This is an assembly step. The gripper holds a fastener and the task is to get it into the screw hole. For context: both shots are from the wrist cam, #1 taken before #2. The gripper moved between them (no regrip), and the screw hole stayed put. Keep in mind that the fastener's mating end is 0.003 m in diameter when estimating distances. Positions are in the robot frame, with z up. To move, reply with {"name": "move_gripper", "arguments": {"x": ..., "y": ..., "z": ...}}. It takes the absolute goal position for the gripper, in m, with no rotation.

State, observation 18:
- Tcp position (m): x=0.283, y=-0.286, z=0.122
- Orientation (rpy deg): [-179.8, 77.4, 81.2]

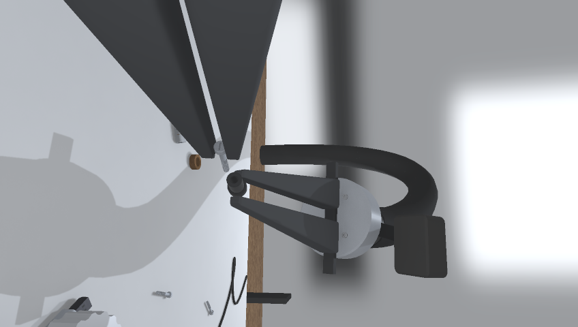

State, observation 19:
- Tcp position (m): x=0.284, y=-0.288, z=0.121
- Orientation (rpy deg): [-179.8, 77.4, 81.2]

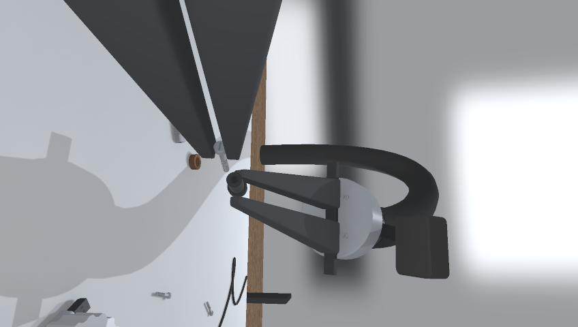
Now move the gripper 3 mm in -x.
{"name": "move_gripper", "arguments": {"x": 0.281, "y": -0.288, "z": 0.121}}
